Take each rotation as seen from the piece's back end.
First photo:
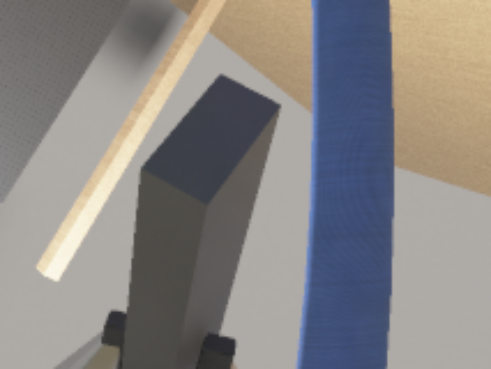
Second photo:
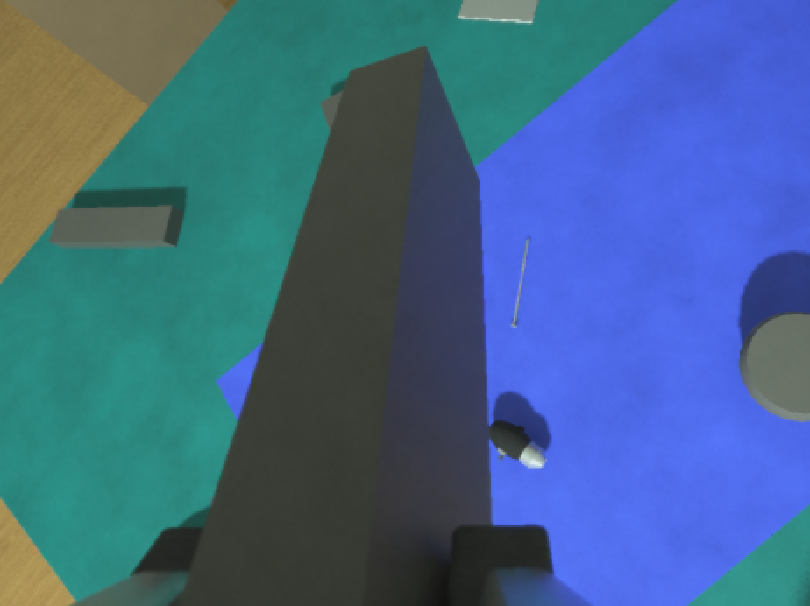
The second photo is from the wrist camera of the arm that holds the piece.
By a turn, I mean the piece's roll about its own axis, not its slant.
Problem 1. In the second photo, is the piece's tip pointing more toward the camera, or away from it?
Away

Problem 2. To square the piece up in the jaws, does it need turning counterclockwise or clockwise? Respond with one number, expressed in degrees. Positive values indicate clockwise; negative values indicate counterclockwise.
19
